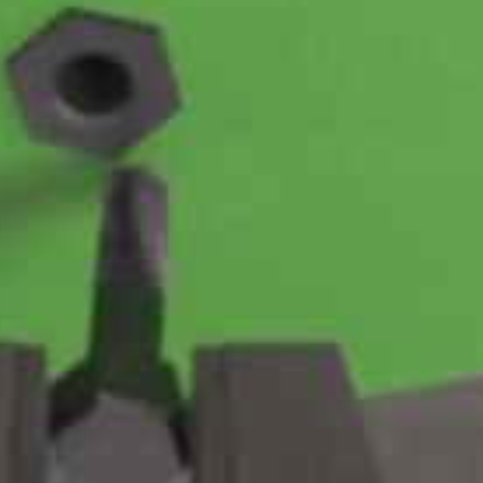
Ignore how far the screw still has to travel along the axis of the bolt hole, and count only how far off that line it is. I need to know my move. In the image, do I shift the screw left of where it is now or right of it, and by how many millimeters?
Left of it, 4 mm
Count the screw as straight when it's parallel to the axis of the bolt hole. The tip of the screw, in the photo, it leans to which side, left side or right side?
right
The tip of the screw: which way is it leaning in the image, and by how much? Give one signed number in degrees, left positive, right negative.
-3°
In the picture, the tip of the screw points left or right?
right
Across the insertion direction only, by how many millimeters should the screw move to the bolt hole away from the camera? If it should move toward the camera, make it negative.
-9 mm
